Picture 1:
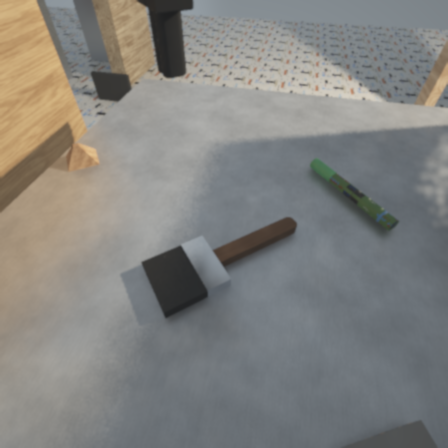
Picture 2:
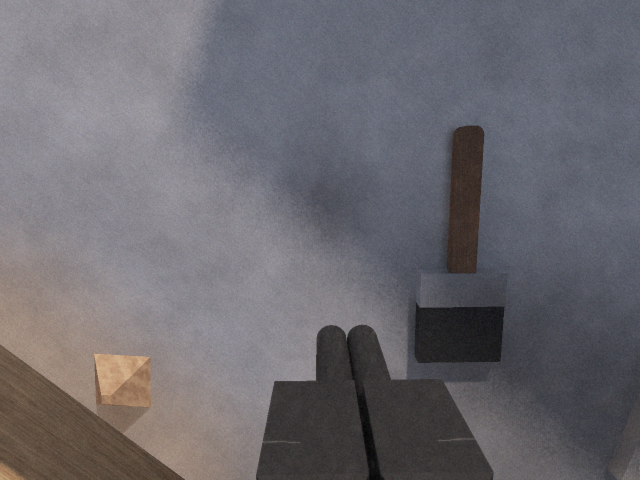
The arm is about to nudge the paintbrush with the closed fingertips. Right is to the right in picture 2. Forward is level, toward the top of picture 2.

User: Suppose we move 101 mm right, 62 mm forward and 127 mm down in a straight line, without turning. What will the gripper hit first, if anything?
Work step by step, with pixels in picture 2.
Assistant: Path of the gripper's tip: (346, 348) to (489, 173)
Height above the table: 160 mm to 33 mm
Nothing is in the way.
Answer: Nothing
